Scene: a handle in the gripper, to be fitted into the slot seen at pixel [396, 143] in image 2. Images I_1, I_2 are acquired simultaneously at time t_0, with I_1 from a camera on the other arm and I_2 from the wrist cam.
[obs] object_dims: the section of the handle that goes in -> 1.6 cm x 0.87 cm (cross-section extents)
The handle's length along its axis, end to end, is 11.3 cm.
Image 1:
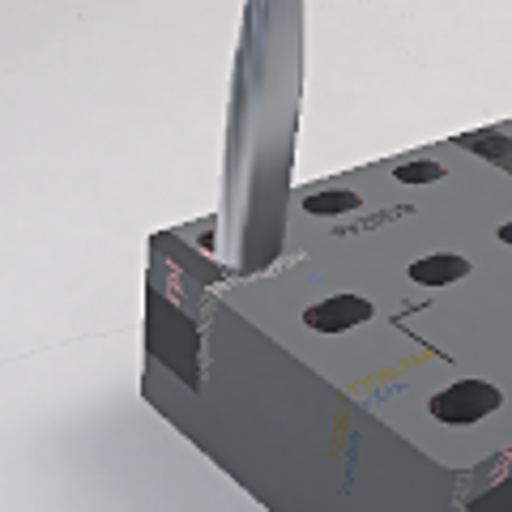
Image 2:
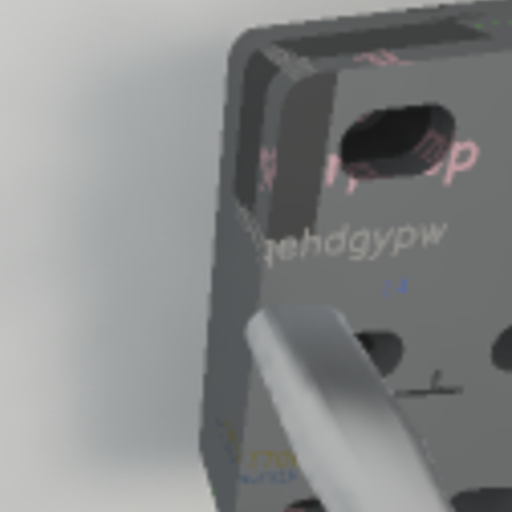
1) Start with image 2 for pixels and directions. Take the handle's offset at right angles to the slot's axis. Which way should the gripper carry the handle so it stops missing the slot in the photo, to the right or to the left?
It should carry it to the right.

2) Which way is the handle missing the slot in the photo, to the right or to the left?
It's missing it to the left.

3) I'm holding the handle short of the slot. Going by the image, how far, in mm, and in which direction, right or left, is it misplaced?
13.1 mm, left

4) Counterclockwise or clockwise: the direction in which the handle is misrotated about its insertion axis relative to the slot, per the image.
clockwise

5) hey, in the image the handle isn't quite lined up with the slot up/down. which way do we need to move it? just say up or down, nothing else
up

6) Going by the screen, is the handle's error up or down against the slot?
The error is down on the screen.
